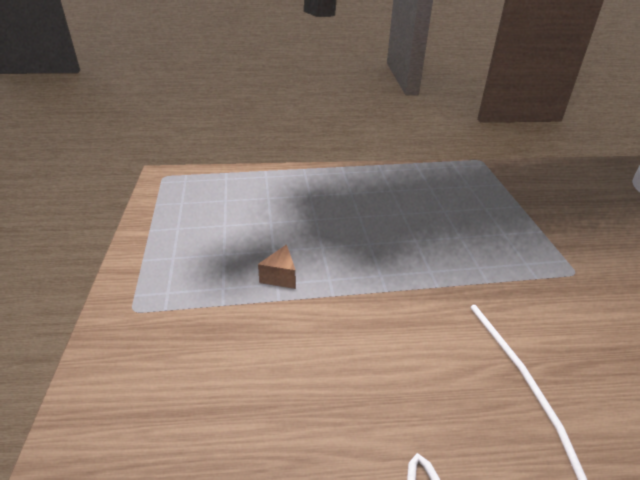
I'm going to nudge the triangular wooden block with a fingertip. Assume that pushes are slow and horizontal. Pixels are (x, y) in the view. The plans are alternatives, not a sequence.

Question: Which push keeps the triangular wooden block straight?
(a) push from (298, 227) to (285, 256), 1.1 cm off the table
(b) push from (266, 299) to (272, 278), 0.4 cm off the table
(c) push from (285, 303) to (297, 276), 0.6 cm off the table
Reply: (a)
